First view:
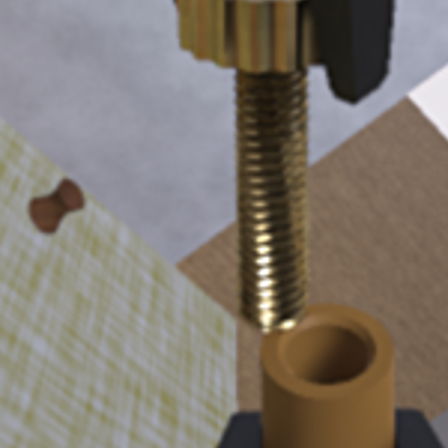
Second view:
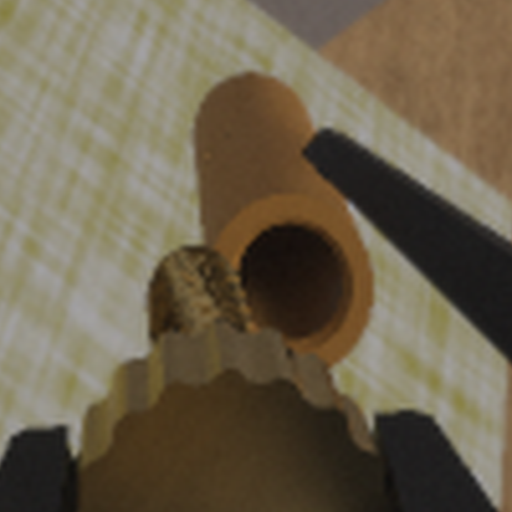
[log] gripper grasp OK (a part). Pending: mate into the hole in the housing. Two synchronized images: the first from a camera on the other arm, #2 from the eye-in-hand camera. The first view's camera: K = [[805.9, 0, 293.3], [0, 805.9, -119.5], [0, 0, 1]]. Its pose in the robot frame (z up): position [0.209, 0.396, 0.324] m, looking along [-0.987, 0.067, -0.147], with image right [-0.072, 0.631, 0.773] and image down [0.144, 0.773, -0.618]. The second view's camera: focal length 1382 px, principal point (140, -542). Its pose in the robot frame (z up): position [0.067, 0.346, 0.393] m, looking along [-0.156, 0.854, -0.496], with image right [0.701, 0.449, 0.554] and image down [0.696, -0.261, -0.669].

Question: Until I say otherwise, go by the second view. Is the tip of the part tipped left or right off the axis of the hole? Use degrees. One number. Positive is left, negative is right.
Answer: 2

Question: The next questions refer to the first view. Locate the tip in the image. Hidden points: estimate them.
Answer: (272, 307)

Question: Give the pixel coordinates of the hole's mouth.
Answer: (326, 347)

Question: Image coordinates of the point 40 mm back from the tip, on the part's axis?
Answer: (271, 29)

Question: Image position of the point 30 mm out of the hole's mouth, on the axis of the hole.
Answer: (324, 127)

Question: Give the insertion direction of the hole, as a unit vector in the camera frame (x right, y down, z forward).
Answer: [0.02, 0.99, 0.14]

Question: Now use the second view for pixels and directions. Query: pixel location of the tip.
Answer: (194, 295)

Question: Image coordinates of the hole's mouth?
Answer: (290, 284)

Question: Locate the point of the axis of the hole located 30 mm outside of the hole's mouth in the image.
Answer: (326, 423)

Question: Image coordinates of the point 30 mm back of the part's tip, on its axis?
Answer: (216, 438)

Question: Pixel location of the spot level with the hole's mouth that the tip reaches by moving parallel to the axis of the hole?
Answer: (194, 293)

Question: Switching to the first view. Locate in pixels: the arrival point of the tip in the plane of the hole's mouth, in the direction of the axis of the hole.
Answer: (272, 312)

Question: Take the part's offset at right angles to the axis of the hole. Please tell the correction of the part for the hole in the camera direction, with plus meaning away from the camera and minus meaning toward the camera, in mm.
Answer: -6.9 mm

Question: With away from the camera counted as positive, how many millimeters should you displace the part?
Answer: -6.9 mm
